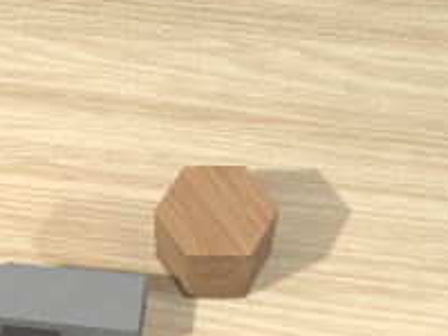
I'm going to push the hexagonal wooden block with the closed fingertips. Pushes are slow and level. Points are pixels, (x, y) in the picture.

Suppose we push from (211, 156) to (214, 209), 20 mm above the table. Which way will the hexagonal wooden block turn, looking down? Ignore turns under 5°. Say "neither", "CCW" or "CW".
neither

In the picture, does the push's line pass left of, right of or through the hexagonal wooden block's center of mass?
Through it

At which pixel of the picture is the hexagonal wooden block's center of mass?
(215, 233)

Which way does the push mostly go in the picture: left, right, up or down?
down
